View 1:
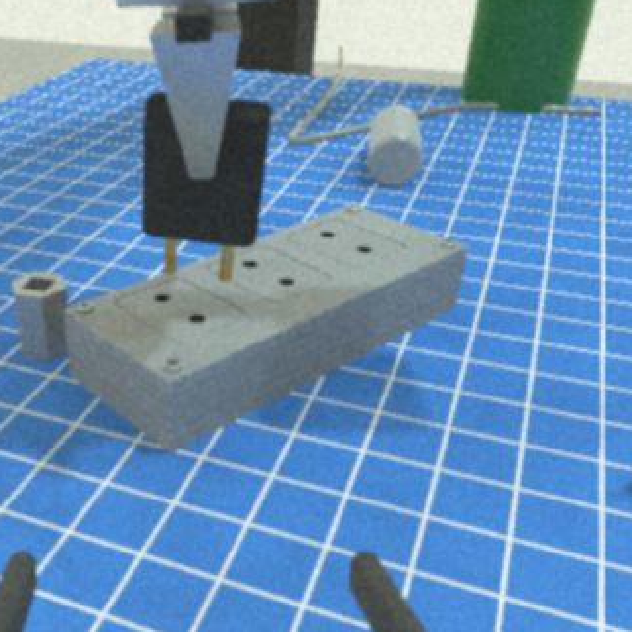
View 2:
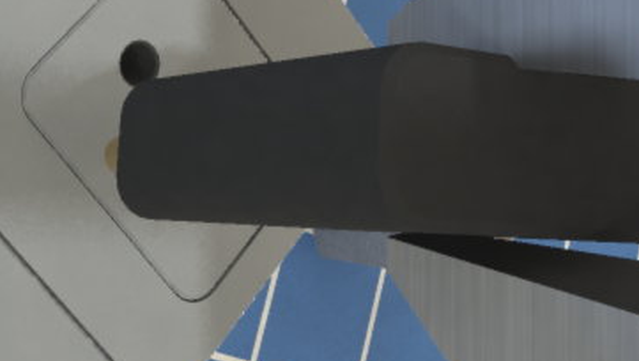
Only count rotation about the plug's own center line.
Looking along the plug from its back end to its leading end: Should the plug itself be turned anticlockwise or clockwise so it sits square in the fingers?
anticlockwise
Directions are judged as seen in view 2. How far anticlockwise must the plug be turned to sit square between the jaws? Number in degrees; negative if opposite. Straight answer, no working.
8
